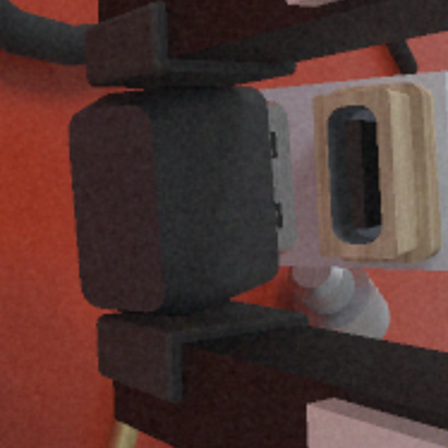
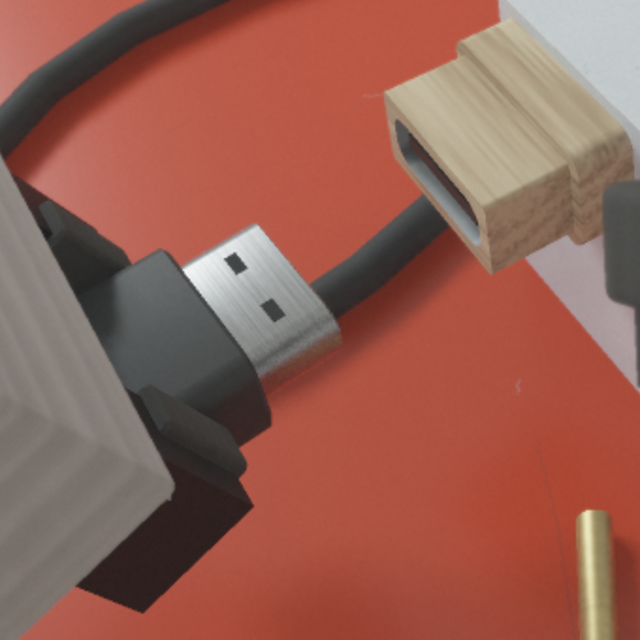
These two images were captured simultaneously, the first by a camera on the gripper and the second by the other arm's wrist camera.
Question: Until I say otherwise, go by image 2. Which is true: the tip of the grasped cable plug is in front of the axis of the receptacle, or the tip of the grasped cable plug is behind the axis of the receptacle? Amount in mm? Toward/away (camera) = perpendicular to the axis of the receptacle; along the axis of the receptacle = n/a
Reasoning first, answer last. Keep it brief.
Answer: Image 2: leading end at [298, 283], receptacle at [436, 181]
Image 1: leading end at [268, 177], receptacle at [353, 174]
Let g be the gap along the axis, d the offset away from image 2's camera, and s the offset downward in image 2
s ≈ 3.8 mm
In image 2 it looks 20.8 mm out along the axis: 0.96 g + 0.28 d = 20.8
In image 1 it looks -0.2 mm across the axis (down is positive): -0.68 d + 0.73 s = -0.2
Solving: g = 20.4 mm, d = 4.4 mm
Answer: behind, 4.4 mm
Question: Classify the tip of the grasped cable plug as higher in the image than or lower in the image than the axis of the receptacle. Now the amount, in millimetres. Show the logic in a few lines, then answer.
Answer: Leading end at [298, 283], receptacle at [436, 181]
Gap along the axis ≈ 20.4 mm
Pushed straight in, it lands at [440, 212]
Its miss has a component of 29.4 px toward the bottom of the picture
Scale that way ≈ 7.76 px/mm
Offset = 29.4 / 7.76 = 3.8 mm
Answer: lower, 3.8 mm
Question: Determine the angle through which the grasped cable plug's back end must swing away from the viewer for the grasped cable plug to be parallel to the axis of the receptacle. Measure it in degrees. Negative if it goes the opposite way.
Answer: 0
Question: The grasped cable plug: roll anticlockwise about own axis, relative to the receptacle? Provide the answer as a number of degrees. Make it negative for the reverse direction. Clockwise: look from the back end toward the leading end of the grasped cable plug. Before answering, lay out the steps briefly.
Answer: Across its leading end, its midline runs from [257, 233] to [342, 336]
Matched to the receptacle, that would run from [257, 233] to [342, 336]
So it's rolled about 0°
Answer: 0
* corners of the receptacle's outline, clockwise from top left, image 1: [325, 107], [375, 103], [383, 244], [332, 243]
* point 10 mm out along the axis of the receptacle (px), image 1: [332, 175]
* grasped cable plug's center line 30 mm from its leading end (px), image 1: [150, 201]
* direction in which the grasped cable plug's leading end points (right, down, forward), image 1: [0.61, -0.07, 0.79]
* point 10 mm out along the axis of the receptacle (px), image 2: [366, 215]
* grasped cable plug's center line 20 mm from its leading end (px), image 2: [153, 372]
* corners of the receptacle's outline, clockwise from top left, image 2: [392, 110], [477, 211], [482, 255], [399, 154]
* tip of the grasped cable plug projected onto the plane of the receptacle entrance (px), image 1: [318, 175]
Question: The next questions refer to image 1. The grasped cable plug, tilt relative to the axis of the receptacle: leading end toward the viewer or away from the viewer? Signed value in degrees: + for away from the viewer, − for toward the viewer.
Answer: -3
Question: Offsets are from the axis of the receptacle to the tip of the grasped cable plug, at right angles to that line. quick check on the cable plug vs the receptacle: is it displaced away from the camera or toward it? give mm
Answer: away from the camera, 5.8 mm
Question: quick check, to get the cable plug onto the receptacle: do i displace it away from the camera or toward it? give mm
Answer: toward the camera, 5.8 mm
